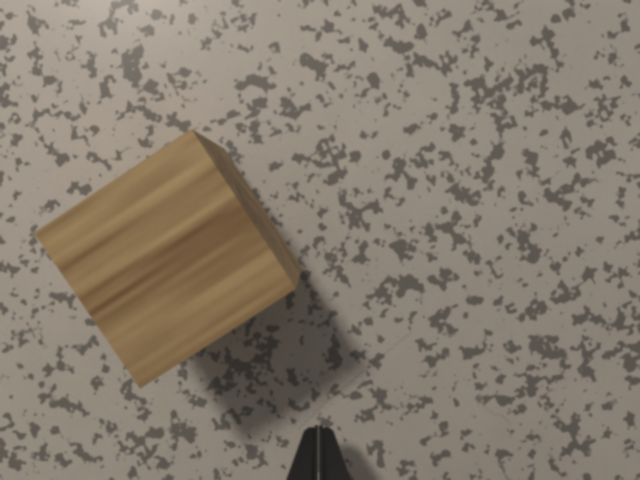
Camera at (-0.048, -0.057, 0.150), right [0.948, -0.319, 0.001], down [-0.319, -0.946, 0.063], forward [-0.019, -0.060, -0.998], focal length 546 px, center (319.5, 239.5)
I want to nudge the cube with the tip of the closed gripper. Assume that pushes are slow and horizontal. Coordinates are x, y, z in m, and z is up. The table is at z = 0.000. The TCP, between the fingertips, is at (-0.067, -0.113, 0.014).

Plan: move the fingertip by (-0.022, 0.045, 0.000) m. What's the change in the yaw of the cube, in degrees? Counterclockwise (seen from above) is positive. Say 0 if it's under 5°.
-23
